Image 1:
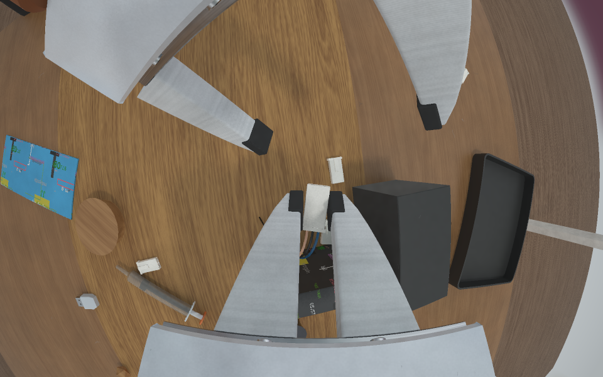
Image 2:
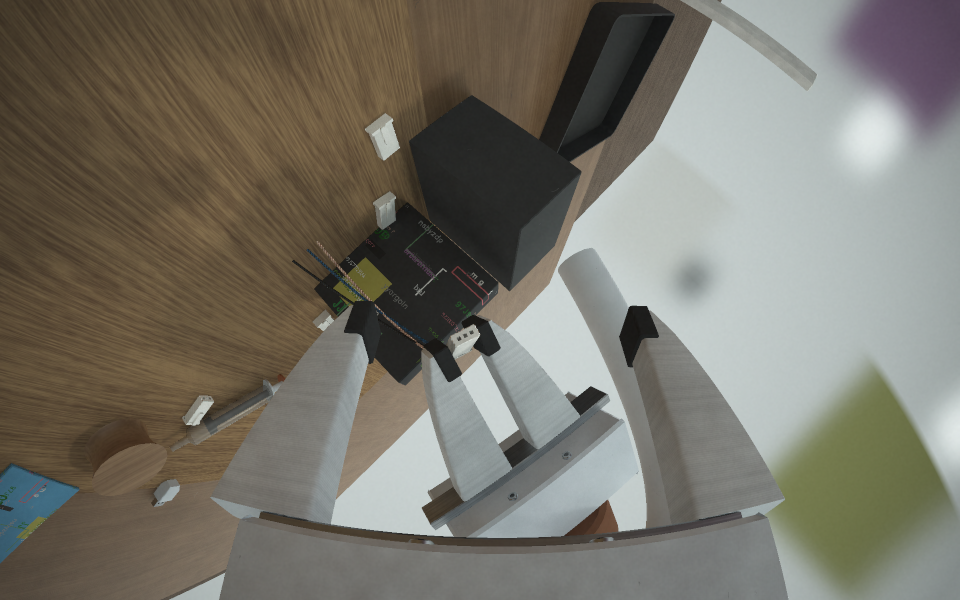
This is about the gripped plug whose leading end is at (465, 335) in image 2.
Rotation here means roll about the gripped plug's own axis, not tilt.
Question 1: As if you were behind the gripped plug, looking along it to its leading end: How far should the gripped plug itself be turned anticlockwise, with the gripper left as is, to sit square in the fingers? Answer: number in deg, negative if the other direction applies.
-4
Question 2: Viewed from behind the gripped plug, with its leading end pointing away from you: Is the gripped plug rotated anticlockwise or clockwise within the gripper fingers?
anticlockwise
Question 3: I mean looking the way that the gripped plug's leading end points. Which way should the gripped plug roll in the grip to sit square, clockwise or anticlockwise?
clockwise
